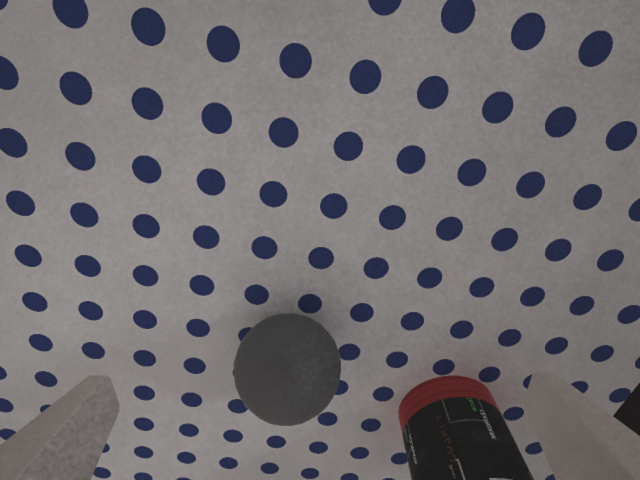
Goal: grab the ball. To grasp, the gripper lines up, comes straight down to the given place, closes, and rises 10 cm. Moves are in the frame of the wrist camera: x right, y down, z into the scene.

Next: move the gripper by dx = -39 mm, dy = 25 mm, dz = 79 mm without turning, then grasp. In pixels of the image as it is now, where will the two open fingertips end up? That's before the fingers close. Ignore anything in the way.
[120, 379] and [352, 377]

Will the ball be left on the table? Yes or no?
No
